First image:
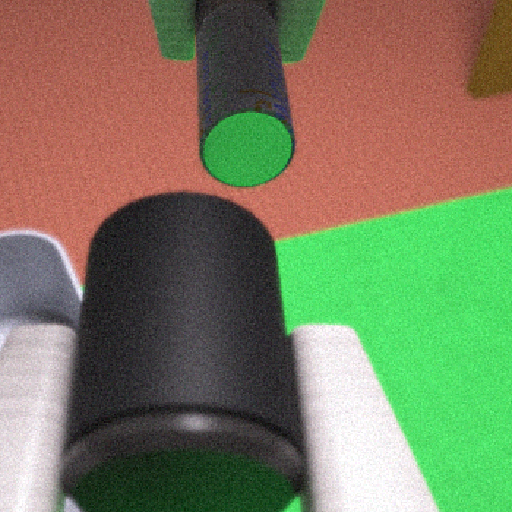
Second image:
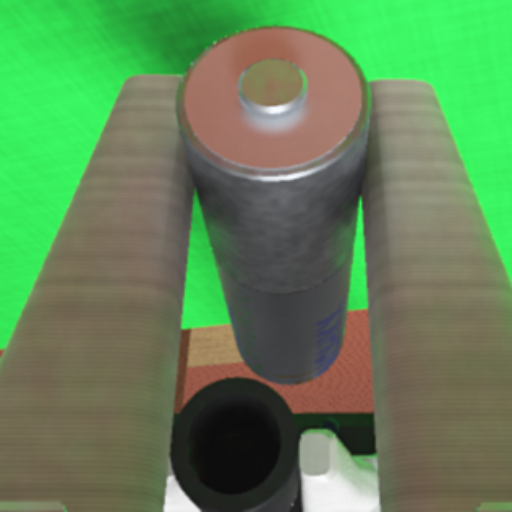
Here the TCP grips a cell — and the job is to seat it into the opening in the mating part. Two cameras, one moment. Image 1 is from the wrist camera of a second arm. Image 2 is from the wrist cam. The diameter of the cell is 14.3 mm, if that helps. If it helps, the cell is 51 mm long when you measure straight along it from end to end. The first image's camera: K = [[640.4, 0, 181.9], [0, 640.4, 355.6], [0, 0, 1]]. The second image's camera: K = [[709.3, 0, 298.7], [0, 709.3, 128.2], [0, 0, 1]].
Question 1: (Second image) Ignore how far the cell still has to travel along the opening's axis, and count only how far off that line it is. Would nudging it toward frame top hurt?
Yes
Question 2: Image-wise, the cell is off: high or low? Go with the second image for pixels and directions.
High
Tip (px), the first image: (247, 151)
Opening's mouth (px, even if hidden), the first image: (182, 263)
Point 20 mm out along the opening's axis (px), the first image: (182, 150)
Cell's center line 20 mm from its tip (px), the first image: (240, 75)
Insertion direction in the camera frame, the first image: [0.00, 0.81, -0.59]
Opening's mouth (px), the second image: (234, 442)
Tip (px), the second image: (289, 329)
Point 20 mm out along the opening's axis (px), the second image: (221, 410)
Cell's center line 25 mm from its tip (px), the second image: (283, 245)
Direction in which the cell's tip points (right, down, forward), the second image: [0.01, 0.58, 0.82]
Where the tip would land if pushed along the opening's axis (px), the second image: (294, 392)
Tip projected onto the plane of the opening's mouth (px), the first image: (262, 308)
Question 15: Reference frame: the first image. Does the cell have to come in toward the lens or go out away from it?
in
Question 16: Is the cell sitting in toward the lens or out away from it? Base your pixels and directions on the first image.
out
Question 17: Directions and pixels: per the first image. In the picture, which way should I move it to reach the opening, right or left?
left
